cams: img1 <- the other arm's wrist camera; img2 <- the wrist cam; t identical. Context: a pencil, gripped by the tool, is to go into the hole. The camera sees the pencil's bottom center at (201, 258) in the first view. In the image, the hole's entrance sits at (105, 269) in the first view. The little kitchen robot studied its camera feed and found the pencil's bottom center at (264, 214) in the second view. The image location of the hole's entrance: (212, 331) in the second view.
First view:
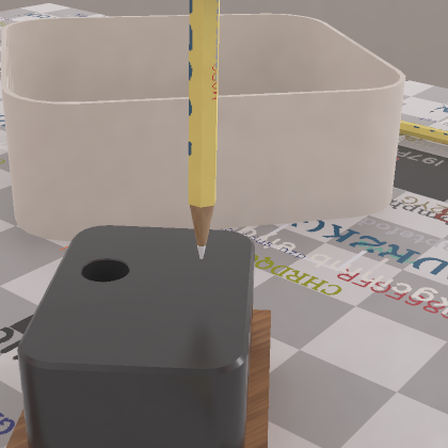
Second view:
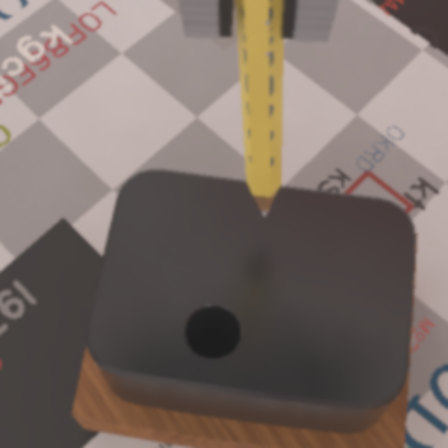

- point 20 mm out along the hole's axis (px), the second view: (210, 302)
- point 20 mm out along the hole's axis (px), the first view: (101, 203)
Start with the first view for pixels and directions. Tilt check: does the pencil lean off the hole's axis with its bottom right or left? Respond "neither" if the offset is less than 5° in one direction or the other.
neither
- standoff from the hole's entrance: 9.1 mm
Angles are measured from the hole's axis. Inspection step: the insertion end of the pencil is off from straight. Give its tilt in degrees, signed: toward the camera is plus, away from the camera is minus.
3°
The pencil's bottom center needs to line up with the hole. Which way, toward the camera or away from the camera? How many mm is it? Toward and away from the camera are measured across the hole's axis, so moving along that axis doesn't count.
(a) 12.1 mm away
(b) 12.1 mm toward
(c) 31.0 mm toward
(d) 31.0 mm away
a
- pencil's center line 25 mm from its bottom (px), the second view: (263, 161)
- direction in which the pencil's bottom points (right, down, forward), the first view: [-0.04, 0.92, 0.40]
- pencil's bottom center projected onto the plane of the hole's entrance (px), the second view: (263, 230)
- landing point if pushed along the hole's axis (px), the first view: (201, 288)
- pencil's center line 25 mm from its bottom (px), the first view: (202, 167)
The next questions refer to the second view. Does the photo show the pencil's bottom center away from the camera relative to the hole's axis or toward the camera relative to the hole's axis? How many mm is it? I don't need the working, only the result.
away, 25.7 mm
